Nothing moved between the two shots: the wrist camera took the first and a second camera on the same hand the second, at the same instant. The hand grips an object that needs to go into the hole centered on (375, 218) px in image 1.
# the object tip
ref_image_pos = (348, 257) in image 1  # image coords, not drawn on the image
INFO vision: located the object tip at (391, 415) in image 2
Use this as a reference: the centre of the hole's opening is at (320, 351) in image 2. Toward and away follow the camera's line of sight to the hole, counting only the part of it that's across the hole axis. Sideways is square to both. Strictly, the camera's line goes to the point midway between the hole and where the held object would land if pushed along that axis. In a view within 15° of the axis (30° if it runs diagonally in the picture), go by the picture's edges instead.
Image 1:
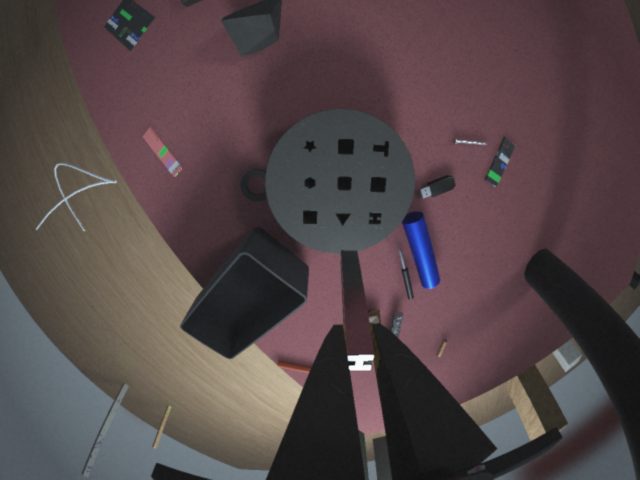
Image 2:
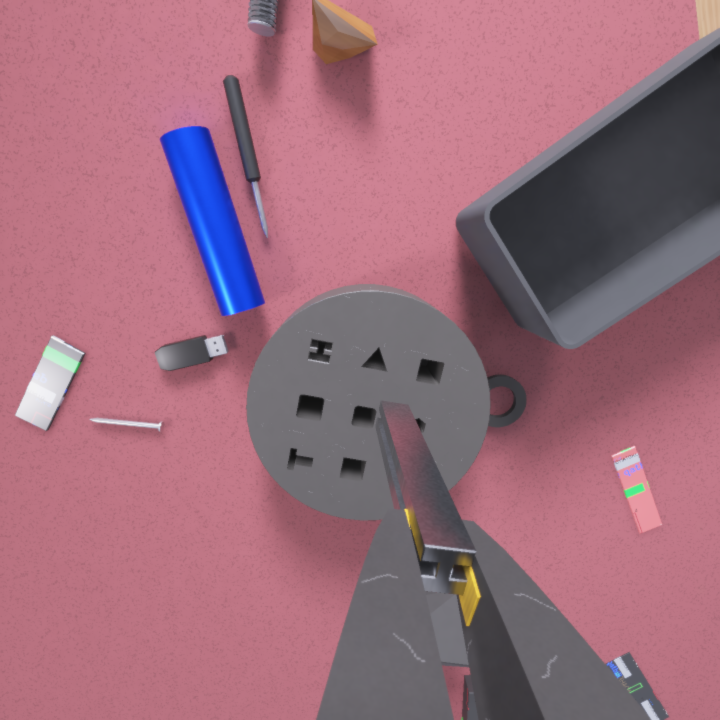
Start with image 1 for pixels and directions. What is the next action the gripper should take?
Shift the object 32 mm to the right and 15 mm away from the viewer. Then guide it straight in.
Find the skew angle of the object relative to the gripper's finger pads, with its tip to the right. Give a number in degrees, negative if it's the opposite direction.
+2
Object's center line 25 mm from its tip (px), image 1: (350, 277)
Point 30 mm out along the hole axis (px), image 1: (381, 230)
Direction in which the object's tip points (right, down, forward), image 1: [0.04, -0.45, 0.89]
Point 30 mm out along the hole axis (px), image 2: (316, 364)
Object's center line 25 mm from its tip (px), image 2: (400, 441)
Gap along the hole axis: 80 mm
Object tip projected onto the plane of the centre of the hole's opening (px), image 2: (379, 365)
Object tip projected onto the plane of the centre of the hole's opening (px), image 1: (340, 216)
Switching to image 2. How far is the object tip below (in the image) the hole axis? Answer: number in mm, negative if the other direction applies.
+9
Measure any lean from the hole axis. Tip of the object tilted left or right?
Left
